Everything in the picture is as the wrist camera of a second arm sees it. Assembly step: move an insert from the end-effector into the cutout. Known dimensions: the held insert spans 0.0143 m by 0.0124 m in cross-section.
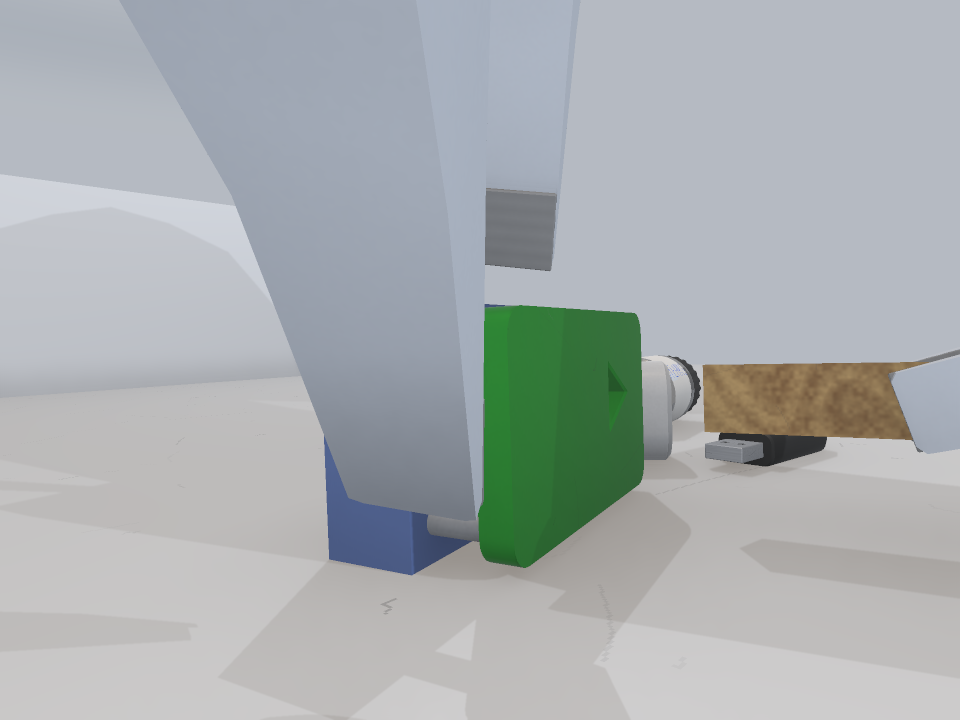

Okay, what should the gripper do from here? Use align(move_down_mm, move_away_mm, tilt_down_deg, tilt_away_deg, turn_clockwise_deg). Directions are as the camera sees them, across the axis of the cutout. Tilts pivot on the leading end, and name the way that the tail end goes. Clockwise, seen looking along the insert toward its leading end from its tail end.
align(-0.1, 0.0, 0, 0, 0)
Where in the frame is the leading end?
[707, 396]
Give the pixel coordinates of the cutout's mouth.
[615, 394]
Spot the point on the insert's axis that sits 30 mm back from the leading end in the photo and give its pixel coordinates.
[869, 398]
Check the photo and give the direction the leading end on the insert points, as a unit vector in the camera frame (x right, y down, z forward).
[-0.86, 0.02, 0.50]
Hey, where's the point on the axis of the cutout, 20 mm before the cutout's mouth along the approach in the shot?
[704, 396]
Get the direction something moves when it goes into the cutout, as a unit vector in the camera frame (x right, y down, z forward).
[-0.86, 0.01, 0.50]
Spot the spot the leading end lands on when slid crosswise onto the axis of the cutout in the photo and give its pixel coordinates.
[707, 396]
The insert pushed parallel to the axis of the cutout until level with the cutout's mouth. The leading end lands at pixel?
[615, 395]
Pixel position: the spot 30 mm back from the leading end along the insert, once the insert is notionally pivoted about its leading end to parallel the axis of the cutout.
[869, 398]
